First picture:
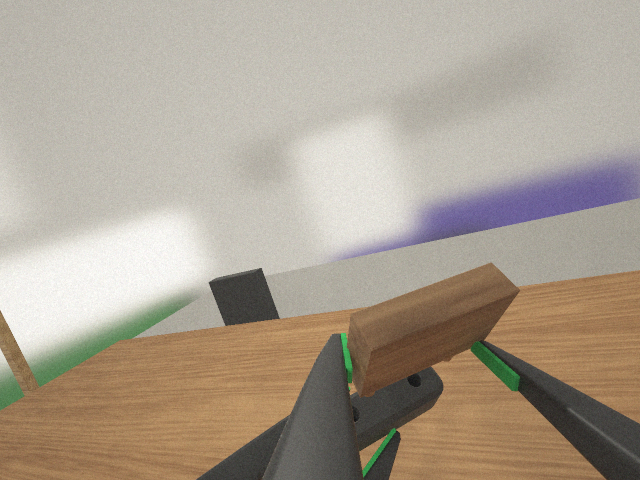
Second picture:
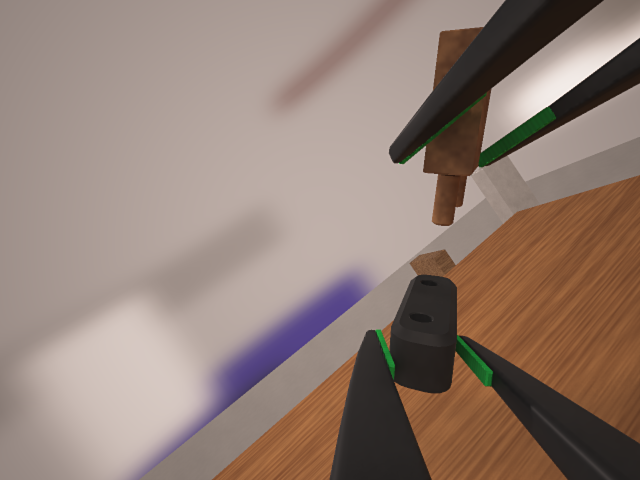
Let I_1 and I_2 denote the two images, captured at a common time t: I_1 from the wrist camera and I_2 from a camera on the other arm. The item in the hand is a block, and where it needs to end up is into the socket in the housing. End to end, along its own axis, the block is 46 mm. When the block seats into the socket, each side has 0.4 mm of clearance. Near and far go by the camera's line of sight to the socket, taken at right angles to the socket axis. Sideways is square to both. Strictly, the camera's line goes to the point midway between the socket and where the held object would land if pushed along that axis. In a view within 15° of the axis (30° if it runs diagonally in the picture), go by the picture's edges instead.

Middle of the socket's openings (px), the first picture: (384, 396)
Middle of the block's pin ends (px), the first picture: (407, 371)
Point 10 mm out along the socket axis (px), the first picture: (389, 385)
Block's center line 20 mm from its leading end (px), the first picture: (418, 345)
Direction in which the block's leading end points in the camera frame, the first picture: [-0.01, 0.70, 0.71]
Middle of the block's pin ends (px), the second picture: (448, 213)
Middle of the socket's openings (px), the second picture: (425, 297)
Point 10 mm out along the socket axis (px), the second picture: (428, 269)
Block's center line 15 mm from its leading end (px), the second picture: (456, 166)
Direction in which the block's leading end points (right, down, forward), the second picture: [-0.04, 0.96, 0.29]
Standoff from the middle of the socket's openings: 29 mm
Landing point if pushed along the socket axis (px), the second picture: (440, 298)
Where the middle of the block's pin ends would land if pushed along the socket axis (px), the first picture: (392, 404)
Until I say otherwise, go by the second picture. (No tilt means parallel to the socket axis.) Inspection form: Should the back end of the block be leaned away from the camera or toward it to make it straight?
The back end should be leaned 4° away from the camera.
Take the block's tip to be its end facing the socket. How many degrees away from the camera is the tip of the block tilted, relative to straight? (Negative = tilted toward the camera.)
4°
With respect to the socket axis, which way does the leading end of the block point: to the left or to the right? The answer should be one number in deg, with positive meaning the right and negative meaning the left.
-2
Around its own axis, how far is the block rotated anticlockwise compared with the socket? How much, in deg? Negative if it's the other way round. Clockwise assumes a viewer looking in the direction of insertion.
-4
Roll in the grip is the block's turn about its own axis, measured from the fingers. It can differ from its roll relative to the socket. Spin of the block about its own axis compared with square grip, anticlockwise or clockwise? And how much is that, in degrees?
24 deg anticlockwise
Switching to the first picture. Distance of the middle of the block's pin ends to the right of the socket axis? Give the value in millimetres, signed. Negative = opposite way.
4
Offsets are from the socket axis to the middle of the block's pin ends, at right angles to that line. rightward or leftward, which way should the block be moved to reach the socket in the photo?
leftward
